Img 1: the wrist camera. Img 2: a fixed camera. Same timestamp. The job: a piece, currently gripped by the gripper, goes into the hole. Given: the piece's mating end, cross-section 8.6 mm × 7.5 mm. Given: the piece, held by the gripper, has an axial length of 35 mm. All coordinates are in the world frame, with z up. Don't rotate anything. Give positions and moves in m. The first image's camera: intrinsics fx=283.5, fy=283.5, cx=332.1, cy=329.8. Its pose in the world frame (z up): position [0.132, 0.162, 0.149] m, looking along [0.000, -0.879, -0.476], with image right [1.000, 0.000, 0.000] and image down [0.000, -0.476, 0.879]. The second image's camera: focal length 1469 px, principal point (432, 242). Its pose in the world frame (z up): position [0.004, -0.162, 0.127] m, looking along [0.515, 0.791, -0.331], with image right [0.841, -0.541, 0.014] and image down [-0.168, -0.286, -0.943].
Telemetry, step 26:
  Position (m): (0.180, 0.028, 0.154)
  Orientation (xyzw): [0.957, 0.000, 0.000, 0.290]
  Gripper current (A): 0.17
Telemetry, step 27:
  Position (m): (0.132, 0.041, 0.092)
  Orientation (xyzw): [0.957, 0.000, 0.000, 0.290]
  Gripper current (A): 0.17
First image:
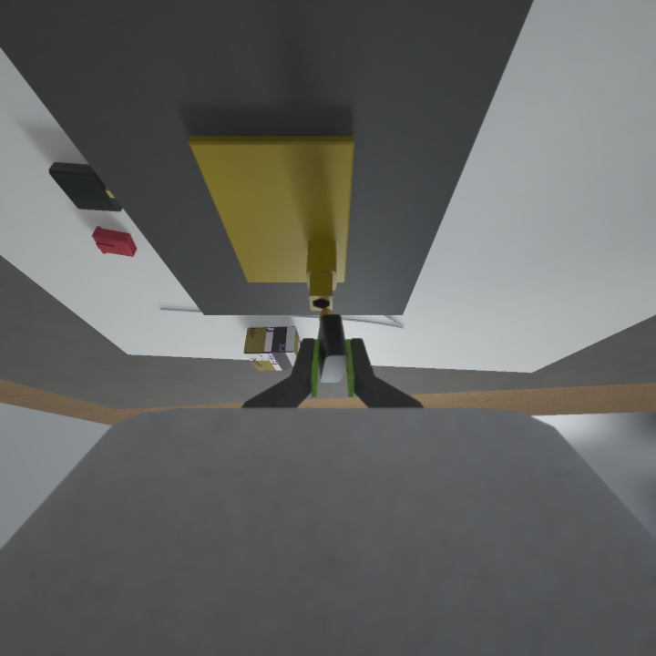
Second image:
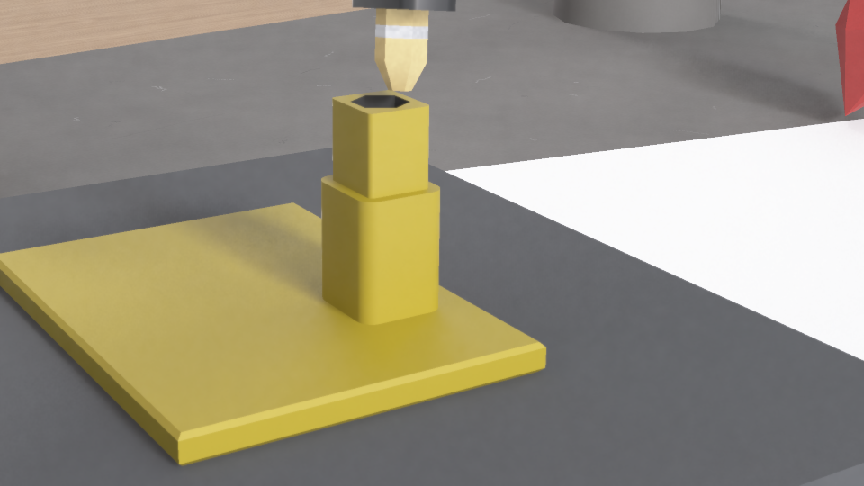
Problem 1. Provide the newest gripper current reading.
0.17 A

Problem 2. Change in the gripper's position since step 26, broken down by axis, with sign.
(-0.048, 0.013, -0.062)
